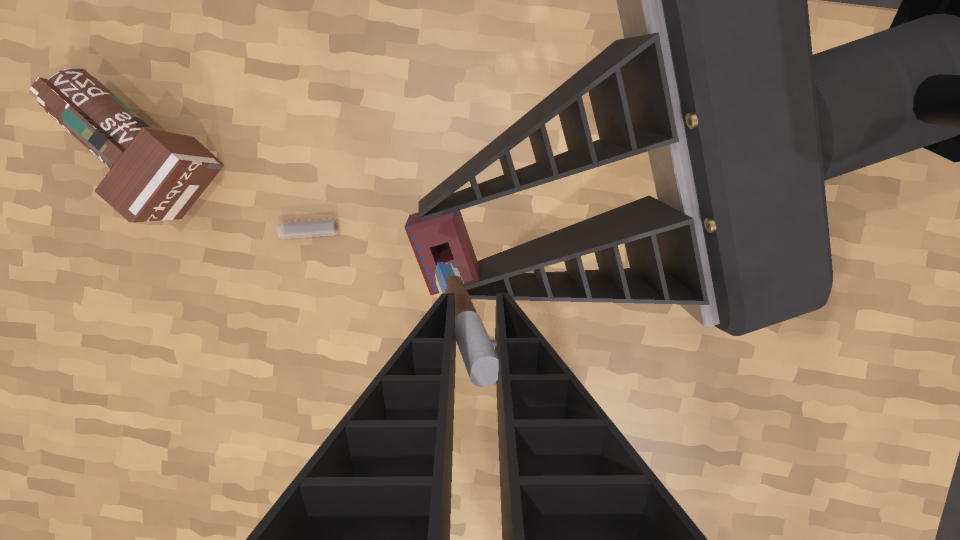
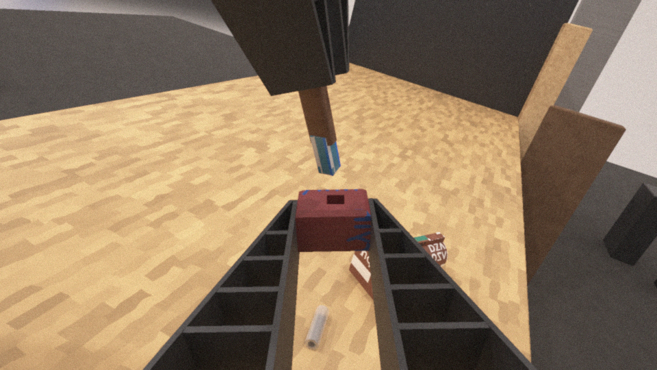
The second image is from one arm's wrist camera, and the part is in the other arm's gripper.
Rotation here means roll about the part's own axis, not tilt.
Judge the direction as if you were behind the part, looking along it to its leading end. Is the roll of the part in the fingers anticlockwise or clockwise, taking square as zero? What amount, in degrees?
clockwise, 13°
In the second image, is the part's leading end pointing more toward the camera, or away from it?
away
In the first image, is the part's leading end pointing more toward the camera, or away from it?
away
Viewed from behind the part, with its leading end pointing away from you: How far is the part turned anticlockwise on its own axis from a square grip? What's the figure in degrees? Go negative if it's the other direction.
-13
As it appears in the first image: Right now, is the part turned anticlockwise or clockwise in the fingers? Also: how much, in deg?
clockwise, 13°
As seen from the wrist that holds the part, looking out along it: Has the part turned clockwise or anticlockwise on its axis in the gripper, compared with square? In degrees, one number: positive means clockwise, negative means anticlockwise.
13
